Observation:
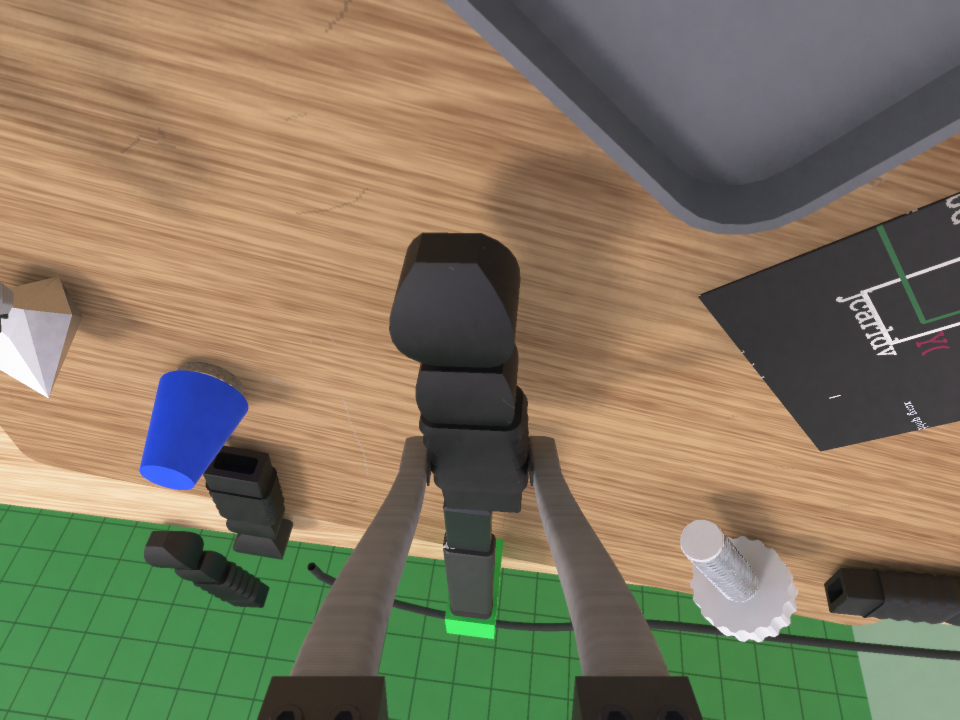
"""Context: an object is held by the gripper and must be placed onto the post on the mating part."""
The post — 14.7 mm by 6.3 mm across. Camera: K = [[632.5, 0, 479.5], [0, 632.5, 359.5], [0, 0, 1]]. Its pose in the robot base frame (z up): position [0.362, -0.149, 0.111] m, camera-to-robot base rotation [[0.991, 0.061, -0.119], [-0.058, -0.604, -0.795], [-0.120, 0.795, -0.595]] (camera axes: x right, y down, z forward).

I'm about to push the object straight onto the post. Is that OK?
No. Tilt the object's tail end 4° right, pivoting on its leading end. Shift the object 5 mm left and 1 mm to the far side. Then slide it straight on.

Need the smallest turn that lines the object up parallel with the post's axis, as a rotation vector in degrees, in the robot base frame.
[1, 0, -5]

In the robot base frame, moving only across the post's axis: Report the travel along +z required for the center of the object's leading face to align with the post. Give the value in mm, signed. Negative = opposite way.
0

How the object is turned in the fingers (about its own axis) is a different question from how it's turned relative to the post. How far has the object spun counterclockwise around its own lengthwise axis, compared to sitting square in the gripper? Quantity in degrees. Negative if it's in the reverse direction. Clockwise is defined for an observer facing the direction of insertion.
-6

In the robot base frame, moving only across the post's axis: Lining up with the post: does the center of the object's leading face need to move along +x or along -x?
-x

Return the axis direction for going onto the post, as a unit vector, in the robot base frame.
[-0.06, -1.00, 0.00]

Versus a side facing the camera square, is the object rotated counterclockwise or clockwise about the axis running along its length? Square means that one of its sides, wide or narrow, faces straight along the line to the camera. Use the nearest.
clockwise
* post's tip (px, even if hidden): [468, 501]
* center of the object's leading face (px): [485, 490]
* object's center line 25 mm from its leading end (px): [478, 445]
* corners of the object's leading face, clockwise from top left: [451, 468], [523, 472], [520, 513], [445, 508]
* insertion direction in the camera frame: [0.00, 0.60, 0.80]
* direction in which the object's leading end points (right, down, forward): [0.08, 0.62, 0.78]
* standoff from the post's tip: 9 mm
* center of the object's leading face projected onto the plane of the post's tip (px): [484, 503]
